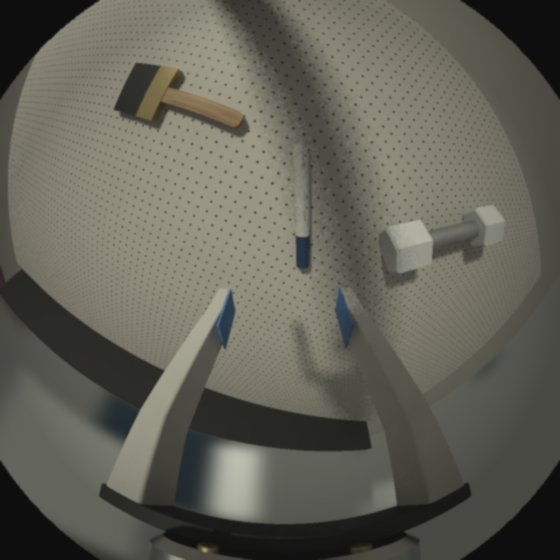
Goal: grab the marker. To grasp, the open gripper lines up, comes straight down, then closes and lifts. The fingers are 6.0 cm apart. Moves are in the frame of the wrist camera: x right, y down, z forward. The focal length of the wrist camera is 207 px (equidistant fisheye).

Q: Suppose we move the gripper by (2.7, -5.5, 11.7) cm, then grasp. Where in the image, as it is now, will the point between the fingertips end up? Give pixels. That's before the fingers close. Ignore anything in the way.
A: (305, 242)

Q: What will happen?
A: It's held firmly, and lifts cleanly.

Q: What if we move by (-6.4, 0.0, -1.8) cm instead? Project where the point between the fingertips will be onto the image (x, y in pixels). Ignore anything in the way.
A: (166, 301)

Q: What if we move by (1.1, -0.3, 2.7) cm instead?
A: (299, 291)
